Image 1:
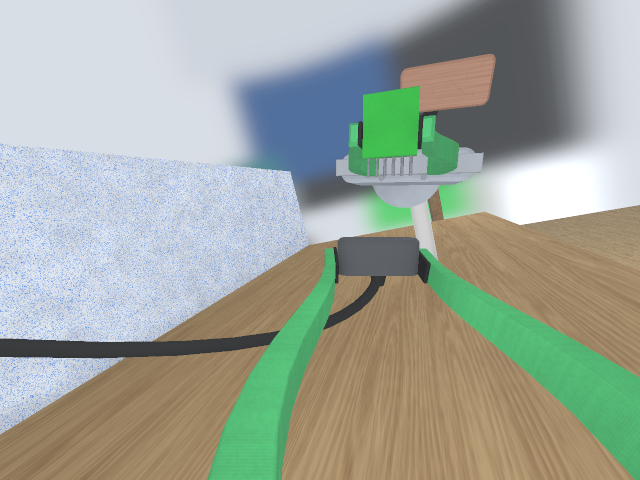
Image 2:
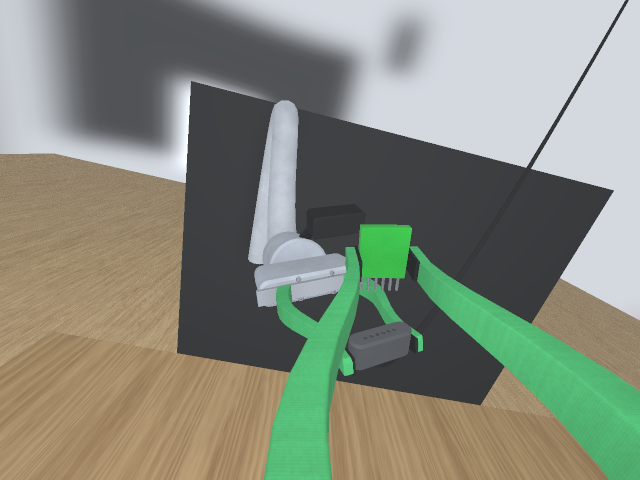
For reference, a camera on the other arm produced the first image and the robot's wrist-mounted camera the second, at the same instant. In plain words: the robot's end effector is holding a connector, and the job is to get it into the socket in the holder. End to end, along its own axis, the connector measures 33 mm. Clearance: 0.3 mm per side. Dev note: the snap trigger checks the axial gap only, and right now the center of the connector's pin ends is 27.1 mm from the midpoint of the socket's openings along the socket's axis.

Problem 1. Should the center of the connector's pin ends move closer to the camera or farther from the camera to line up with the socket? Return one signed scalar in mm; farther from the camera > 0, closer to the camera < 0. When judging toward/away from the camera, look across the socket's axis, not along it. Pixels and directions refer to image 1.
0.9

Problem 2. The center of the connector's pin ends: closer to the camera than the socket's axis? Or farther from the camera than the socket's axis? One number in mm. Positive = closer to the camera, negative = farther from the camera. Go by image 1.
0.9

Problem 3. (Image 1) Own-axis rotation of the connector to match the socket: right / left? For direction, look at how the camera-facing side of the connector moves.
right

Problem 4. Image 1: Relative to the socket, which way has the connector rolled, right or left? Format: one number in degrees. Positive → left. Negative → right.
21

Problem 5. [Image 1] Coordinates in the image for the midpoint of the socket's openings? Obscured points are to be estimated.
(379, 238)

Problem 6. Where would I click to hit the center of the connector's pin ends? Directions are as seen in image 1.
(388, 176)

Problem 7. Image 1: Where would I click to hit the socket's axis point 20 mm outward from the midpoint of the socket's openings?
(381, 193)

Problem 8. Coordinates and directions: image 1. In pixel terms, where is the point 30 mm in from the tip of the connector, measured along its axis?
(390, 100)

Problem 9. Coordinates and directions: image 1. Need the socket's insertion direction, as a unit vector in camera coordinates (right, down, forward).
[0.00, 0.99, 0.17]

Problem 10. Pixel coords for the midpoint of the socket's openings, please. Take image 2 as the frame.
(380, 333)

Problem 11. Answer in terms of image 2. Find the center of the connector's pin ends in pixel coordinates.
(378, 289)

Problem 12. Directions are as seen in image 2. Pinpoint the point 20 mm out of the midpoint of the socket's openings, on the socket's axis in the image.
(383, 302)

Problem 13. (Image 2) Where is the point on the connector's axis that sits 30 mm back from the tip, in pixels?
(384, 232)

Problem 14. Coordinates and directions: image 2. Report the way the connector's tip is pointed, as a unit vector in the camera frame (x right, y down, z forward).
[0.00, 0.92, 0.38]

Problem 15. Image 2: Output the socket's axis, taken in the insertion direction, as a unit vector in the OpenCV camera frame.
[0.01, 0.92, 0.39]

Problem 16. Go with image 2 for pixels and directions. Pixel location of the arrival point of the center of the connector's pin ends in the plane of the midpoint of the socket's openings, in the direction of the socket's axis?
(374, 332)

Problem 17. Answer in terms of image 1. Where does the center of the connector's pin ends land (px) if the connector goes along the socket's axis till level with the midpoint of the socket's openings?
(386, 238)
